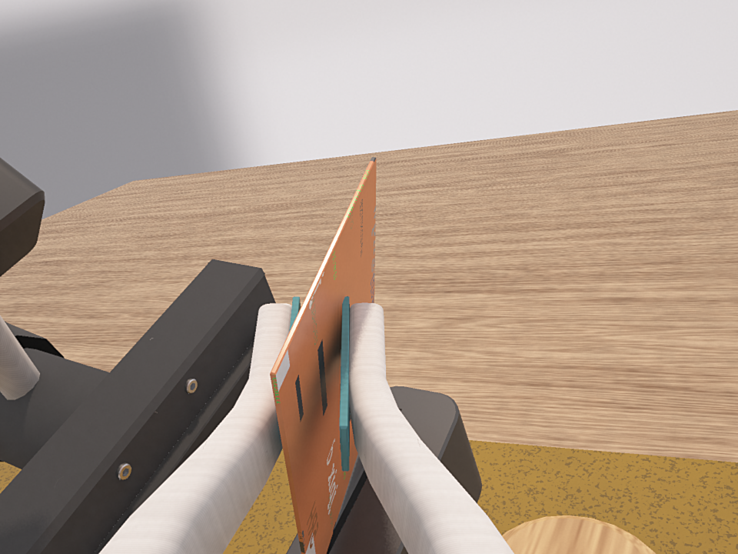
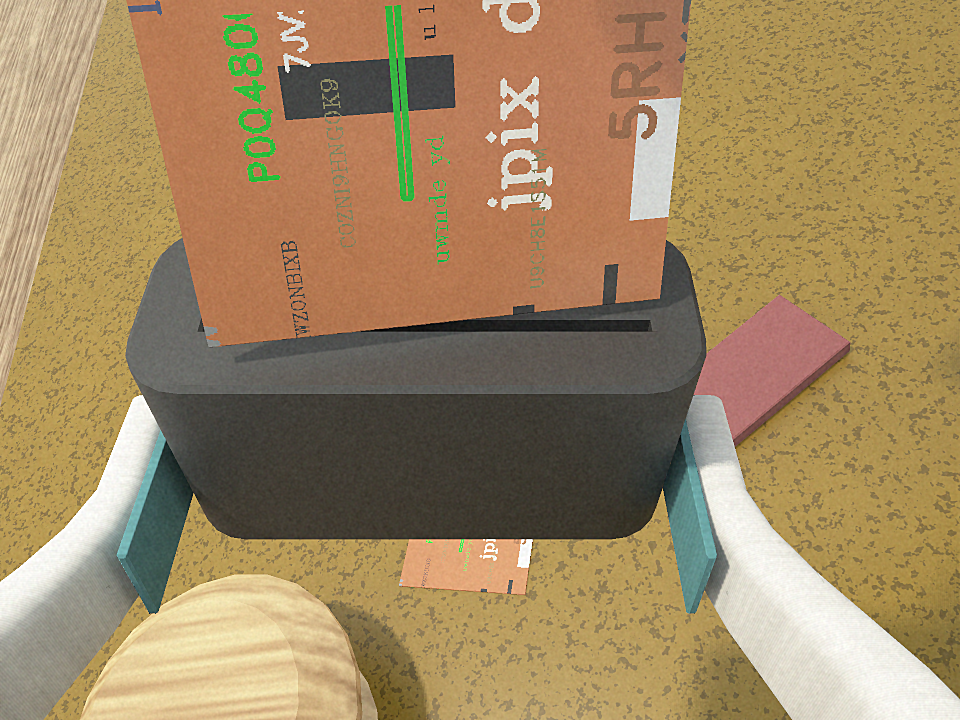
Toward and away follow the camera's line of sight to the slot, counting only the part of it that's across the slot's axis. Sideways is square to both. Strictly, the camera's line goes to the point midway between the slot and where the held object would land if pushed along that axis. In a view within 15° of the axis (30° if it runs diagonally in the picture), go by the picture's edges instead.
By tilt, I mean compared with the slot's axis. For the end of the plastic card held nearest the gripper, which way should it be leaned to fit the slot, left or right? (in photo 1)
left
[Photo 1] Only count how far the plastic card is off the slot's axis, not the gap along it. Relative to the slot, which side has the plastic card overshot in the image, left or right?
Left
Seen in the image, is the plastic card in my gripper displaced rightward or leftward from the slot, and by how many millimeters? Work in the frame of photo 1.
Leftward, 2.5 mm
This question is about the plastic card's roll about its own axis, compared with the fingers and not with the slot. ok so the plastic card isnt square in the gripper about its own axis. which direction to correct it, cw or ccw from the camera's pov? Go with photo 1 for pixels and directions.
ccw
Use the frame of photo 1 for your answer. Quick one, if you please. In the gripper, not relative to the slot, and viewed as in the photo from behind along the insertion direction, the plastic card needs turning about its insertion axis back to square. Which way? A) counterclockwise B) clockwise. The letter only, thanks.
A
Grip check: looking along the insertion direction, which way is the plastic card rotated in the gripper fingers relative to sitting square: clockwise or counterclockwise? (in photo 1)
Clockwise
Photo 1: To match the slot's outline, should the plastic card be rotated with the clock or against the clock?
with
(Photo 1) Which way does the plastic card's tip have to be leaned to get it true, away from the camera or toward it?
Toward
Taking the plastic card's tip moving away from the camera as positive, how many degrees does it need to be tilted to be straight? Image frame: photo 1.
-13°
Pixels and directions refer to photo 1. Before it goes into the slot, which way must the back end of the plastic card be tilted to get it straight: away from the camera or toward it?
The back end must be tilted 13° away from the camera.
